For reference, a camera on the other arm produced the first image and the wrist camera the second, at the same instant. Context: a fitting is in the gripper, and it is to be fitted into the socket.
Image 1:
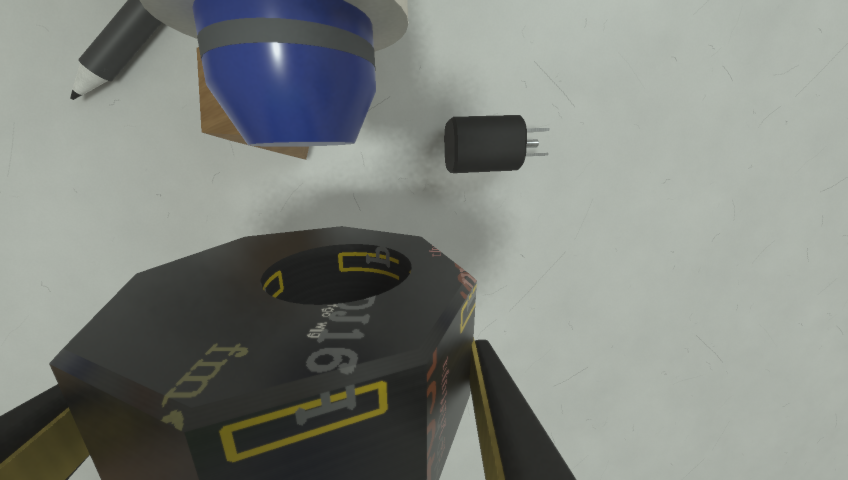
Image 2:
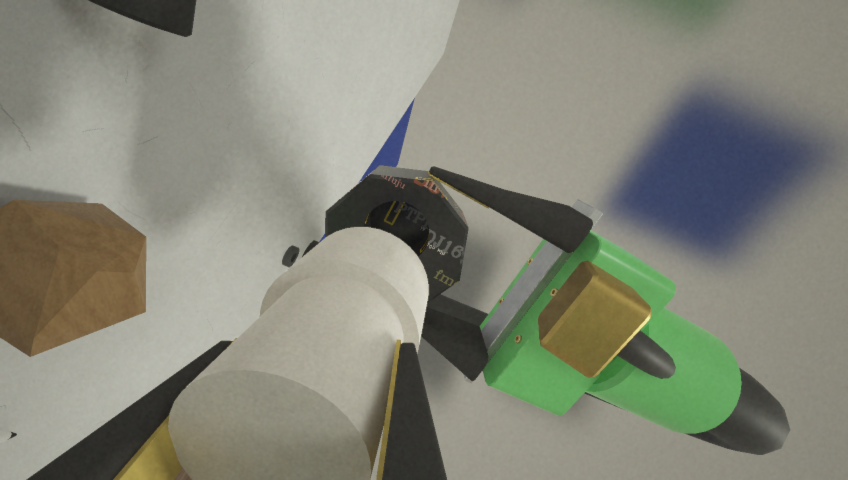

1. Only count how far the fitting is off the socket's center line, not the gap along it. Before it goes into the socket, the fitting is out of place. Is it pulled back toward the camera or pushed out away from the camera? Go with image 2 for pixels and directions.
Pushed out

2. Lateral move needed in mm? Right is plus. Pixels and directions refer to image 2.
3 mm

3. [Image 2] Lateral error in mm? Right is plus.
-3 mm

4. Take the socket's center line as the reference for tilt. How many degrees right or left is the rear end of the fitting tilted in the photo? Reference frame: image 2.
5° left.

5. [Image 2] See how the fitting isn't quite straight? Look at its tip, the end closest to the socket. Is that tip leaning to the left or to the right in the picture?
Right
